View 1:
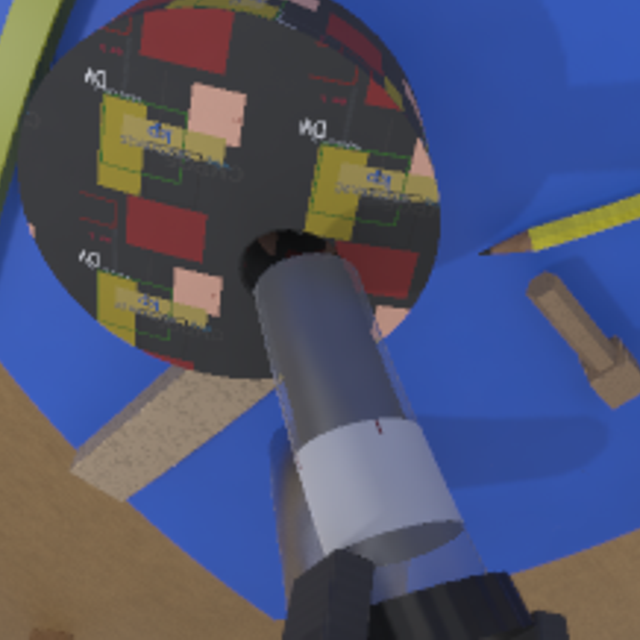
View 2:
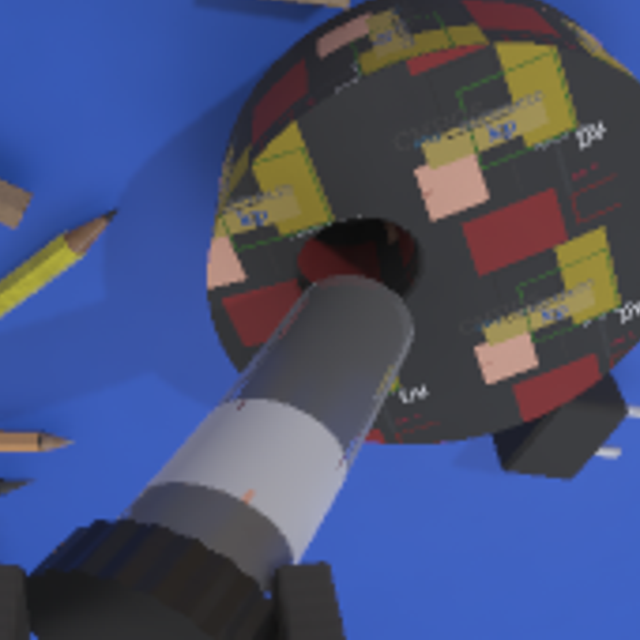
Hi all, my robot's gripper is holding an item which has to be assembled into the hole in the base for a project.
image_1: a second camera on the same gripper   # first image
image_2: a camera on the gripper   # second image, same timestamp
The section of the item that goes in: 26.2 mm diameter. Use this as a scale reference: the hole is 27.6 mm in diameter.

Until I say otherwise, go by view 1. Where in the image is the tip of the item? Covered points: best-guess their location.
(306, 284)
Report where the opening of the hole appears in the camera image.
(293, 273)
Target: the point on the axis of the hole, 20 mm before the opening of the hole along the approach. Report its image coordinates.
(286, 320)
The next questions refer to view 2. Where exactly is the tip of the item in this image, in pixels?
(353, 323)
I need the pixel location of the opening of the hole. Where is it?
(358, 270)
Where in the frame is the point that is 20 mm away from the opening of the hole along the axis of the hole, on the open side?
(365, 323)
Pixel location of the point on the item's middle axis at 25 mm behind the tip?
(314, 387)
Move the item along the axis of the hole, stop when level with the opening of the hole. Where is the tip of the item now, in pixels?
(350, 293)
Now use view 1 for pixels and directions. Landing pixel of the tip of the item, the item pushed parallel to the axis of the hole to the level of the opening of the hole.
(309, 259)
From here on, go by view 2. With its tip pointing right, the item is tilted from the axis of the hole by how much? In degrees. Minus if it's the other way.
+19
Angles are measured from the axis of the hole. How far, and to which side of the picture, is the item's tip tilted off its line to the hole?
19° to the right
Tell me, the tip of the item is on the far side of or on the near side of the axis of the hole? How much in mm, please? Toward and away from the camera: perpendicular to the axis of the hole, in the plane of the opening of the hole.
6.4 mm to the far side
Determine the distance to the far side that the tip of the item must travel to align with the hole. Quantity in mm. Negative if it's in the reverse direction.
-6.4
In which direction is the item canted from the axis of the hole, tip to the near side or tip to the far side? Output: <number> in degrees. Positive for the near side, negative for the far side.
-8
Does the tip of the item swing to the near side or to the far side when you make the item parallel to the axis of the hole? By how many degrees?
8° to the near side
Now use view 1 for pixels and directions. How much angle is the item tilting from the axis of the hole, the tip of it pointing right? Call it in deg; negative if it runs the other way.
-17
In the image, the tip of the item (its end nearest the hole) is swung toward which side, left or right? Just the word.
left
